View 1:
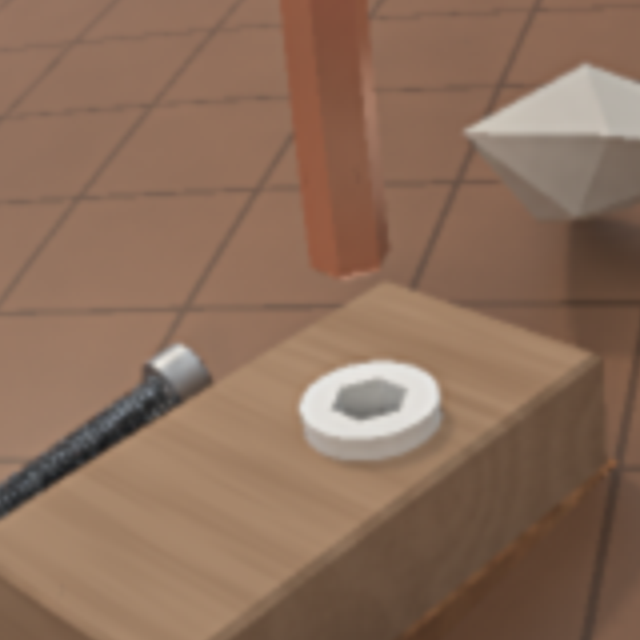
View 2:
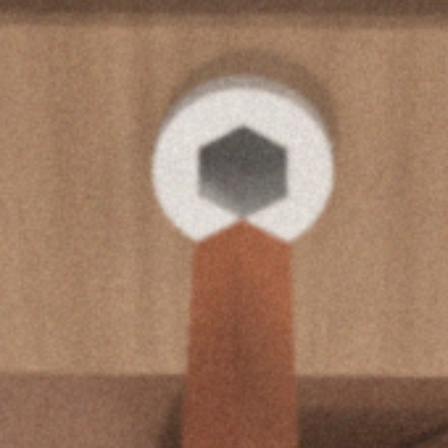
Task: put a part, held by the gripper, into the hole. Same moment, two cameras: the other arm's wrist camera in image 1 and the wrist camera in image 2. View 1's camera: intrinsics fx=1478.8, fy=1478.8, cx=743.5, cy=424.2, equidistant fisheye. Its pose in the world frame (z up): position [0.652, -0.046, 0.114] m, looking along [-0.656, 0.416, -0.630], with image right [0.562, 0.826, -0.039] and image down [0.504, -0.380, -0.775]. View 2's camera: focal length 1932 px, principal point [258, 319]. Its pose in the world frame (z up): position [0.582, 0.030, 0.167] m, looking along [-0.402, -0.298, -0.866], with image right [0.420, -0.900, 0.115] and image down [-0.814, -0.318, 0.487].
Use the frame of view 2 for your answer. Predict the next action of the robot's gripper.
It's lined up and straight, so slide it straight in.

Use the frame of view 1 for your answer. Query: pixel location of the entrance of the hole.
[369, 398]

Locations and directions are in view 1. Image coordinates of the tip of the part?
[350, 262]

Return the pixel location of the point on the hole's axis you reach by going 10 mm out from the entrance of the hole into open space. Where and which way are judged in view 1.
[358, 317]

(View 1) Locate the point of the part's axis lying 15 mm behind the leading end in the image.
[335, 125]

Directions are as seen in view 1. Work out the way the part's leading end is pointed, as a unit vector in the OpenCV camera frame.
[-0.02, 0.83, 0.55]

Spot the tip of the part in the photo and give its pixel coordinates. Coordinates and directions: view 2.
[242, 264]

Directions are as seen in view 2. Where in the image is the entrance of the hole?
[243, 172]

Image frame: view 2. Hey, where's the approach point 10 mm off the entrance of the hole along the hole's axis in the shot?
[242, 226]

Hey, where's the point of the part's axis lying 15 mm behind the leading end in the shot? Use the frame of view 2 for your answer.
[241, 363]

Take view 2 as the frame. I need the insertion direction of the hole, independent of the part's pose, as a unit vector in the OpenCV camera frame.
[0.00, -0.49, 0.87]

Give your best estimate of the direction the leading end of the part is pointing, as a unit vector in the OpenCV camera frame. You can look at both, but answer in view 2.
[0.00, -0.48, 0.88]

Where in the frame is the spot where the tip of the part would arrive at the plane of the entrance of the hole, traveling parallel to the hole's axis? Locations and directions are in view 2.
[242, 174]

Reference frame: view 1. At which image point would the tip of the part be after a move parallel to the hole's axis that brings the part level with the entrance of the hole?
[368, 398]
